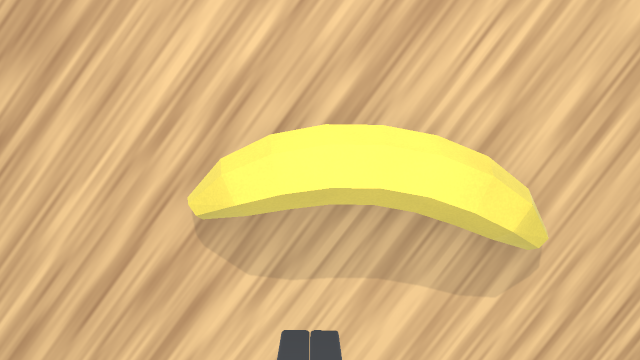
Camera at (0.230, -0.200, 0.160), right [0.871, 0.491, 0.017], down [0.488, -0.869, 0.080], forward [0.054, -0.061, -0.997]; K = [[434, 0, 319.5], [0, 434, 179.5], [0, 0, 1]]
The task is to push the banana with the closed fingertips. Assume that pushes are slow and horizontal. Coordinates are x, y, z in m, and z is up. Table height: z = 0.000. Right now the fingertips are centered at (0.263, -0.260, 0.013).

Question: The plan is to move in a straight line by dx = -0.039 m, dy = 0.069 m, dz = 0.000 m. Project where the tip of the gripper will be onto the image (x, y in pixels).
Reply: (309, 113)

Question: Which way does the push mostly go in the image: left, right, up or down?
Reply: up

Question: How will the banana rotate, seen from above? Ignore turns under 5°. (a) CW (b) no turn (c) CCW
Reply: a

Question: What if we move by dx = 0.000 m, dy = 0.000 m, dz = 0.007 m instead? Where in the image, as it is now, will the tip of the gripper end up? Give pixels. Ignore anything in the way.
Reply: (309, 350)

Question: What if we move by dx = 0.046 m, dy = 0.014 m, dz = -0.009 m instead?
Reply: (434, 356)
